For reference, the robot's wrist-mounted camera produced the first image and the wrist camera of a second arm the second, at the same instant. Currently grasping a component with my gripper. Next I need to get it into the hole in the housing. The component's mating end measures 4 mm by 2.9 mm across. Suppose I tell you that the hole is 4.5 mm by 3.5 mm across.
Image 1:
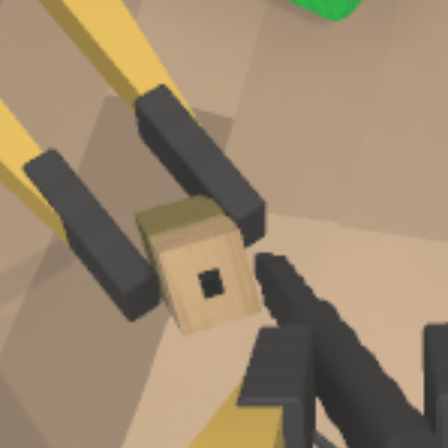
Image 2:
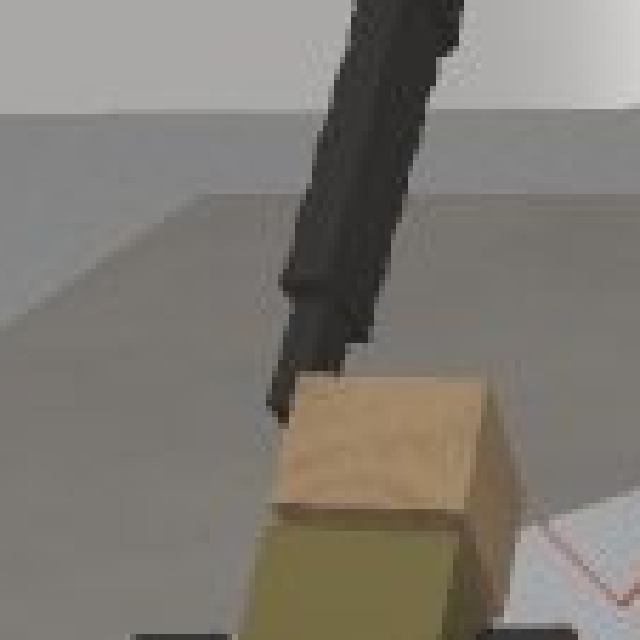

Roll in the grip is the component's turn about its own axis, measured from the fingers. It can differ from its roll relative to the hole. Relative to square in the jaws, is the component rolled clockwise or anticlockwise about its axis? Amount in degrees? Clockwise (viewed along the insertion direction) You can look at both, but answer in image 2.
Hard to tell from this view: somewhere between 25 deg clockwise and 5 deg anticlockwise. A closer look or another angle would help.

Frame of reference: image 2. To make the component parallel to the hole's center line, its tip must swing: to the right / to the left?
Right

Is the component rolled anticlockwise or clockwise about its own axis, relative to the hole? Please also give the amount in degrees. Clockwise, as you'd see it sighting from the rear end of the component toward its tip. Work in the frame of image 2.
Hard to tell from this view: somewhere between 31 deg clockwise and 1 deg clockwise. A closer look or another angle would help.

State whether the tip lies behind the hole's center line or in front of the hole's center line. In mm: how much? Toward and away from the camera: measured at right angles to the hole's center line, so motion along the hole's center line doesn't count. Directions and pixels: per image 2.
Behind, 2.3 mm

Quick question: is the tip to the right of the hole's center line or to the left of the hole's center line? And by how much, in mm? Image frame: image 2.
Left, 8.5 mm

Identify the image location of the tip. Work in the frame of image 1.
x=262, y=264

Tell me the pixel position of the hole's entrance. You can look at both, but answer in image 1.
x=211, y=283

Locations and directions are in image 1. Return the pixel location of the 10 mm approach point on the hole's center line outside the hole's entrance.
x=223, y=300

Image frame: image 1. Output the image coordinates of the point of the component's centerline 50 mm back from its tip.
x=337, y=367

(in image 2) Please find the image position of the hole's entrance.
x=415, y=436

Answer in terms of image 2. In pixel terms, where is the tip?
x=295, y=420

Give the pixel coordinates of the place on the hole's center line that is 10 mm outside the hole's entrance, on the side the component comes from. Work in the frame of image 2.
x=439, y=319

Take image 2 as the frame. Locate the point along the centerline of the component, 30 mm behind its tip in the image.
x=384, y=86

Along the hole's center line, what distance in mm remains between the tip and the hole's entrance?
0.6 mm

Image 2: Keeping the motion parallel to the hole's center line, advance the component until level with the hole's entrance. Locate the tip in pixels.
x=294, y=426

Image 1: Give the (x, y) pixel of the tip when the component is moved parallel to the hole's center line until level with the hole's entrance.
x=262, y=263

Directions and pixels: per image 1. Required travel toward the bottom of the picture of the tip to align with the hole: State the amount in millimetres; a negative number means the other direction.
+2.5

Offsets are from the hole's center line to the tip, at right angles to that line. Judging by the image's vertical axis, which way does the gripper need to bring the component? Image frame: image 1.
Down
